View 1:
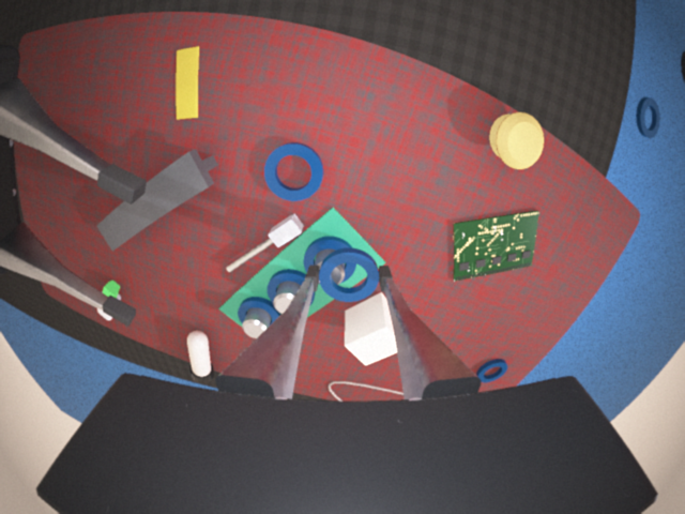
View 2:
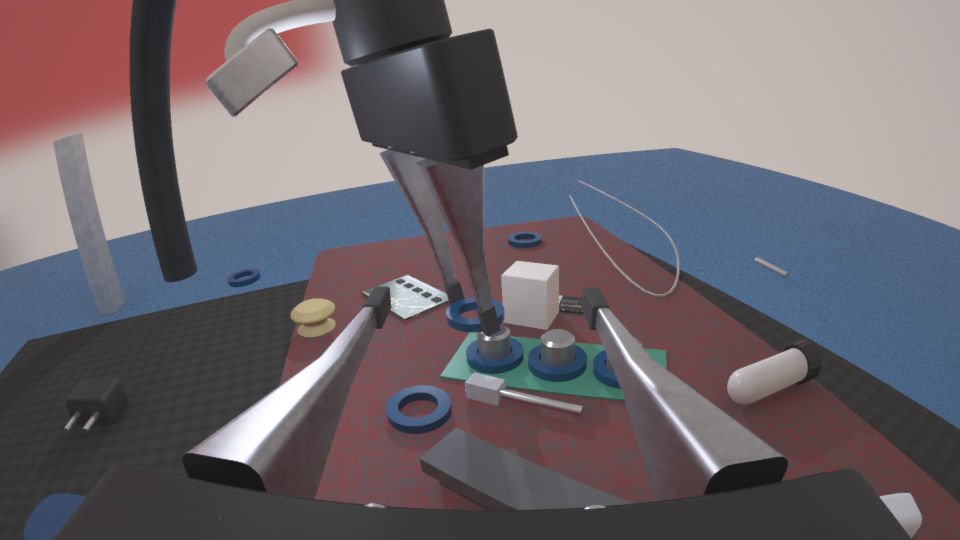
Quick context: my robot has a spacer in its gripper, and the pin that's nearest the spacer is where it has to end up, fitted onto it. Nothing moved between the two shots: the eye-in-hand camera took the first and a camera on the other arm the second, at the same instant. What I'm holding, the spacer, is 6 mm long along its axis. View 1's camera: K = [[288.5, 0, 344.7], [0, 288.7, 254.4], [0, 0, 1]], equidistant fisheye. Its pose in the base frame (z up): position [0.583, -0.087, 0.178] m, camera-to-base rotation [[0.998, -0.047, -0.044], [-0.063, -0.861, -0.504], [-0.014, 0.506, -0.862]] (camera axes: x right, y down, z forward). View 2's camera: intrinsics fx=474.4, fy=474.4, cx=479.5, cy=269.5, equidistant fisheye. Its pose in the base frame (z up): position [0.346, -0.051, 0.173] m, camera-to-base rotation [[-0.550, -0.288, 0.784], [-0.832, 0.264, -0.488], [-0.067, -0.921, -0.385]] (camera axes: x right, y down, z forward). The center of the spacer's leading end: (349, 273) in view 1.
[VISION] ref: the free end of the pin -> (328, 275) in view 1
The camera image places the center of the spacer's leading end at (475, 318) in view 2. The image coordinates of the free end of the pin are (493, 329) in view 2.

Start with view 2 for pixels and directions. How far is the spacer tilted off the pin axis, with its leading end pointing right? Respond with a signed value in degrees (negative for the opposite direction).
0
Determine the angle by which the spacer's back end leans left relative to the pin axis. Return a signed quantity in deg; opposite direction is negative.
0
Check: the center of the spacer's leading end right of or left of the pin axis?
Left
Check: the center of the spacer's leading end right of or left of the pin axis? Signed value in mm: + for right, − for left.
-10.6
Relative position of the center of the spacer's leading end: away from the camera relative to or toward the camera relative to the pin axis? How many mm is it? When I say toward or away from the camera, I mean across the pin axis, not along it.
Away, 9.5 mm
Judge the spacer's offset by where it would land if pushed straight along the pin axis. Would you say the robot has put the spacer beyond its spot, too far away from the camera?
Yes
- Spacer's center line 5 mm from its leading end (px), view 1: (349, 277)
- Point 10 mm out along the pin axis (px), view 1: (327, 285)
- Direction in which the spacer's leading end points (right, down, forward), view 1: [0.01, -0.51, 0.86]
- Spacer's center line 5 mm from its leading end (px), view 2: (475, 311)
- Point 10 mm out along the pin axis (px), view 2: (492, 315)
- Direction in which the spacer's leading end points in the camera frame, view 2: [0.07, 0.92, 0.38]
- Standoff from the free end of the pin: 3.8 mm
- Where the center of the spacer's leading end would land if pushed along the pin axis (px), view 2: (476, 323)
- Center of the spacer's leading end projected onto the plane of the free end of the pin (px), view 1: (349, 269)
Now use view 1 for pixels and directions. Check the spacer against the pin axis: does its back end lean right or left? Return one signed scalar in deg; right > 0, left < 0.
0
